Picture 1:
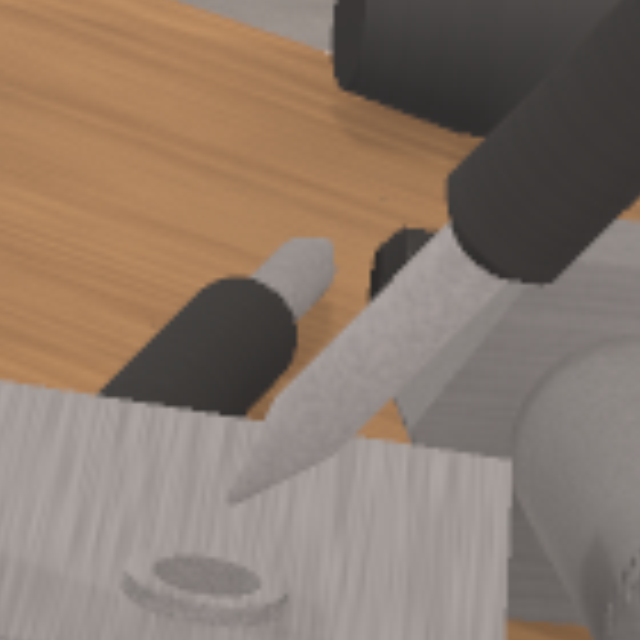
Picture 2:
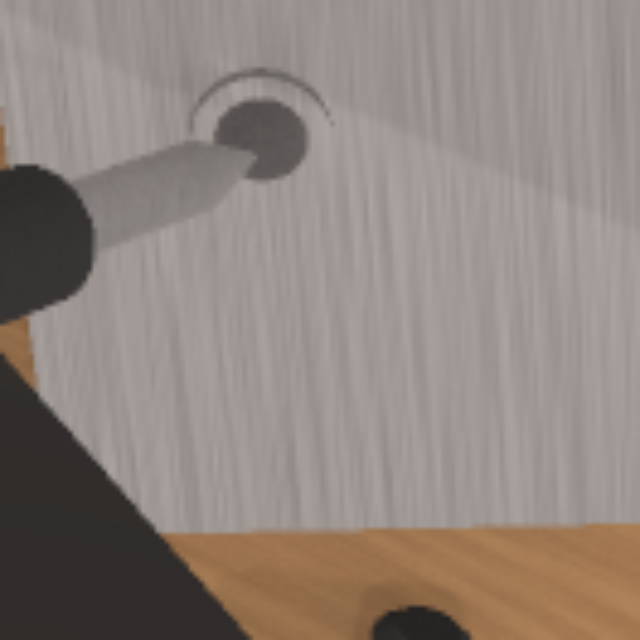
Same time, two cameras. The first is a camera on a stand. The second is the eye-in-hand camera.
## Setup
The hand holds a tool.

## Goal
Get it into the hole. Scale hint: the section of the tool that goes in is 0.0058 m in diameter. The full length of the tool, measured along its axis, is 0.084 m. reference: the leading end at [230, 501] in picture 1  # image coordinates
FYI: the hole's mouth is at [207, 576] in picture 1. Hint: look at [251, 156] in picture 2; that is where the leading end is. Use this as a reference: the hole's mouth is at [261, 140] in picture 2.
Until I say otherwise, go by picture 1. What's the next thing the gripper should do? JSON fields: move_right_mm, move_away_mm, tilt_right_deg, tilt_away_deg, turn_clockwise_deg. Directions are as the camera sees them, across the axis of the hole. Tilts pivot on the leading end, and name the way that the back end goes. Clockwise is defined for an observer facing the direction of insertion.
{"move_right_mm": -0.8, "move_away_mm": 2.0, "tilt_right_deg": -30, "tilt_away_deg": 18, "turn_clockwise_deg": 0}
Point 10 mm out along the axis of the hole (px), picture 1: [227, 445]
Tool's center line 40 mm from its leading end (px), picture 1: [581, 148]
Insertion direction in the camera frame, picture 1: [-0.16, 0.95, 0.25]
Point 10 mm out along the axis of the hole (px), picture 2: [265, 197]
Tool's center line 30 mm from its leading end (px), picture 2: [46, 230]
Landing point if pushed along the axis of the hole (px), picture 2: [249, 119]
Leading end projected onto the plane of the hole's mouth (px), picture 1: [217, 587]

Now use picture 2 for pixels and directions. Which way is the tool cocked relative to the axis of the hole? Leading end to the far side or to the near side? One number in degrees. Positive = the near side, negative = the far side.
-17

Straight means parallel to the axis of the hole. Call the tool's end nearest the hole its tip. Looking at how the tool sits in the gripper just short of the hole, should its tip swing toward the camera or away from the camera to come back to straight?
Its tip should swing 17° toward the camera.
